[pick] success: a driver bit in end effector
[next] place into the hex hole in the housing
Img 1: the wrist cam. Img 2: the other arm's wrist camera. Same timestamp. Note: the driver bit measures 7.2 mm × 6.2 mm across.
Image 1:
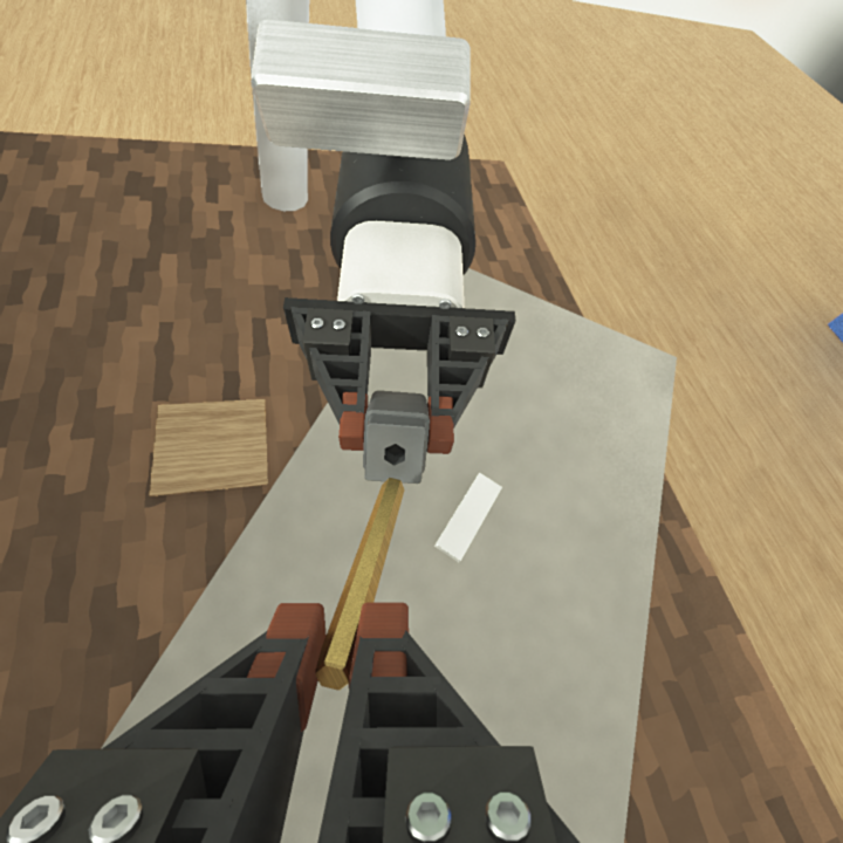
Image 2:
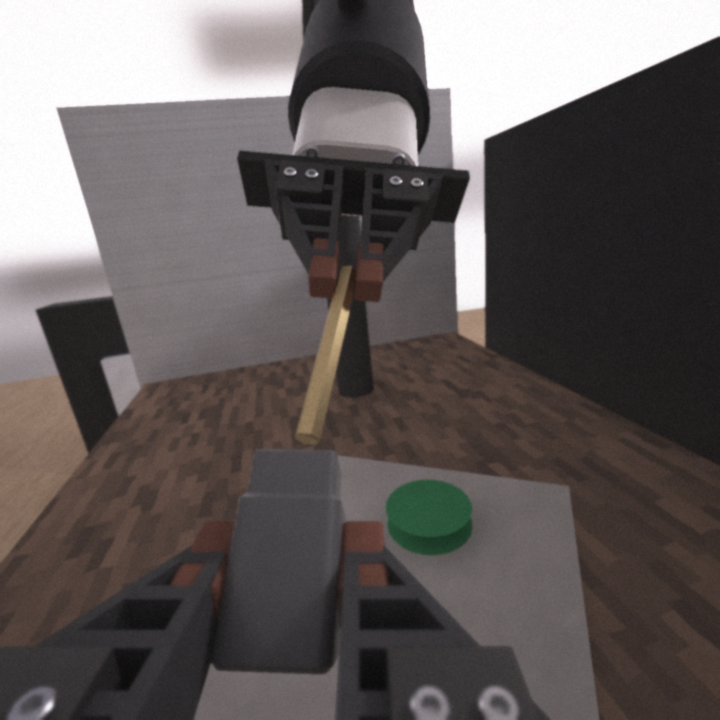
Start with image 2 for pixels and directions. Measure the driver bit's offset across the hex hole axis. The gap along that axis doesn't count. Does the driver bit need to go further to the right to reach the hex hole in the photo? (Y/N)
N

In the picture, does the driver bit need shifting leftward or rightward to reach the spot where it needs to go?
It needs shifting leftward.

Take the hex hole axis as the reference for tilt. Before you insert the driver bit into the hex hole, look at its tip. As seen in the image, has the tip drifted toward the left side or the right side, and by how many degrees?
The left side, 8 degrees

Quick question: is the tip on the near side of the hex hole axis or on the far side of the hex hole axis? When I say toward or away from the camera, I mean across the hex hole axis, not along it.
Far side

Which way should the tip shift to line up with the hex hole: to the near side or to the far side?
Near side

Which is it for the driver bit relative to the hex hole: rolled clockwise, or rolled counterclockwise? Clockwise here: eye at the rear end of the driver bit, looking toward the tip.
Counterclockwise

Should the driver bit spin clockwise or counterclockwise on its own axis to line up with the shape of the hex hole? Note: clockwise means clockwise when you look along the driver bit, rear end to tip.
Clockwise

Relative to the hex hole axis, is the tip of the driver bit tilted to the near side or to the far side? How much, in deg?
Near side, 4°

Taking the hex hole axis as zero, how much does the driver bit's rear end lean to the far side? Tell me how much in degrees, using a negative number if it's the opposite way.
4
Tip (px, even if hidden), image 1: (393, 486)
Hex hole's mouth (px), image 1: (394, 454)
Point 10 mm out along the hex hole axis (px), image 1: (393, 466)
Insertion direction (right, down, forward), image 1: [-0.03, -0.30, 0.95]
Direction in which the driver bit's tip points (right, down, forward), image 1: [0.11, -0.38, 0.92]
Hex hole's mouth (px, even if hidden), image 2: (301, 462)
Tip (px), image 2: (307, 440)
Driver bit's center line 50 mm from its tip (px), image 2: (340, 305)
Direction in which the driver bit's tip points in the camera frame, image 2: [-0.15, 0.80, -0.58]
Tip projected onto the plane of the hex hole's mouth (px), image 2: (304, 470)
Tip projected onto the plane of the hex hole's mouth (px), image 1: (394, 475)

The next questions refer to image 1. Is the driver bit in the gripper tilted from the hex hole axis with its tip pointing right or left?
Right

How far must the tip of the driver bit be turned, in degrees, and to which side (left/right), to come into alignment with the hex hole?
7 degrees, left
